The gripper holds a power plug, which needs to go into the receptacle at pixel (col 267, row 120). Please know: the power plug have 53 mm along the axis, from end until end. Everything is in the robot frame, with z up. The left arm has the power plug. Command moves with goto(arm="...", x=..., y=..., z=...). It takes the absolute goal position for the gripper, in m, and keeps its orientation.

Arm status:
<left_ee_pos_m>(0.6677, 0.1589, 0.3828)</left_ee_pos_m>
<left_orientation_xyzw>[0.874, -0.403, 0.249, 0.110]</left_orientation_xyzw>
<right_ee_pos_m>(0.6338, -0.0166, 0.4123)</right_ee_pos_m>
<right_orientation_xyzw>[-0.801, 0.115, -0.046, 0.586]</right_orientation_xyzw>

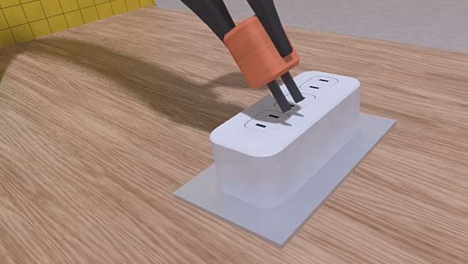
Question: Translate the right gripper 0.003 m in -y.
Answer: goto(arm="right", x=0.6338, y=-0.0196, z=0.4123)
